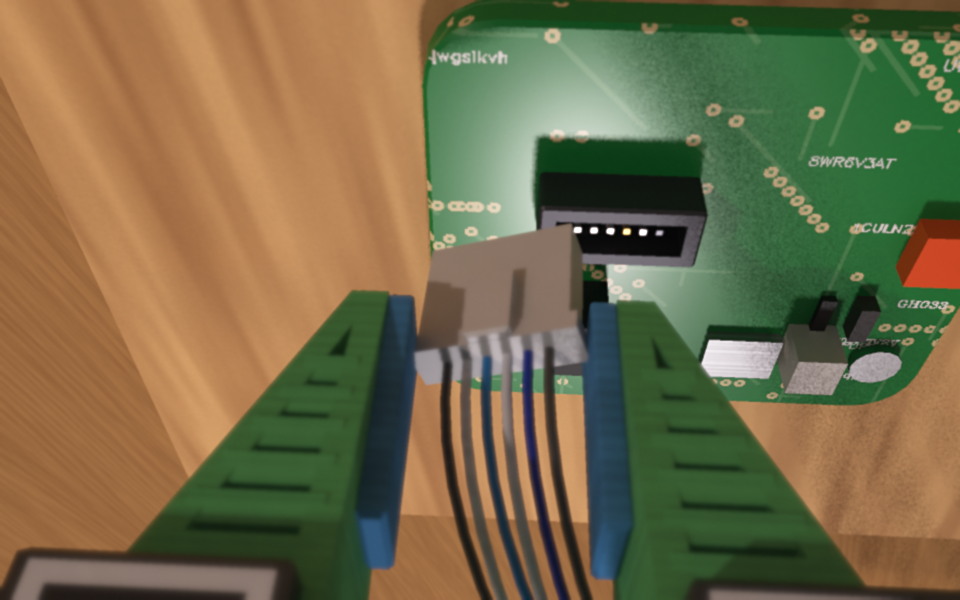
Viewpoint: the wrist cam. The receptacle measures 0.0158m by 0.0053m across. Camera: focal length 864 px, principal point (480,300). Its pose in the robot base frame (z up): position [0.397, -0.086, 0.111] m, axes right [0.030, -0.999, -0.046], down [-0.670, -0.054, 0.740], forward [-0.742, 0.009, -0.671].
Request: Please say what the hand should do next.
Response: Tilt the gripped plug's tail end 2° right, pivoting on its leading end. Roll it 20° clockwise, as seen from its tail end. Move the gripped plug 12.6 mm right and 10.7 mm away from the camera. Then push it straight in.
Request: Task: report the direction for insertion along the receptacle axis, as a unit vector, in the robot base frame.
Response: [0.00, 0.00, -1.00]
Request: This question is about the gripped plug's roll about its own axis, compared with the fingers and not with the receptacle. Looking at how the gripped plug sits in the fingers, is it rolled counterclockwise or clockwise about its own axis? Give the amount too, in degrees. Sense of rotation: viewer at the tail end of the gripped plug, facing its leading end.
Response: counterclockwise, 20°
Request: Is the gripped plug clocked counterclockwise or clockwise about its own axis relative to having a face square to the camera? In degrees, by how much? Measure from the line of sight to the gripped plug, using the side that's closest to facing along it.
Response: counterclockwise, 22°
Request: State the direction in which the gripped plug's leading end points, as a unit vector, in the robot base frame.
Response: [0.00, -0.04, -1.00]
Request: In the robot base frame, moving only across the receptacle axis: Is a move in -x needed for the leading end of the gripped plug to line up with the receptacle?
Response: yes
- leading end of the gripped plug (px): (507,250)
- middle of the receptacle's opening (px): (619,239)
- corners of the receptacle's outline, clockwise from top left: (555,221), (688,226), (680,257), (552,252)
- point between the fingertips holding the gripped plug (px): (501,328)
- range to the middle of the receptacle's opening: 10.7 cm
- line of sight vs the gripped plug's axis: 44°
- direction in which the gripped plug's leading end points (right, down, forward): [0.08, -0.74, 0.67]
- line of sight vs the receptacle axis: 44°
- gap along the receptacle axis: 12.0 mm
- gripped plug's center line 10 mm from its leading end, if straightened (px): (504,323)
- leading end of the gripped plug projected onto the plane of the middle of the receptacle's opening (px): (509,176)
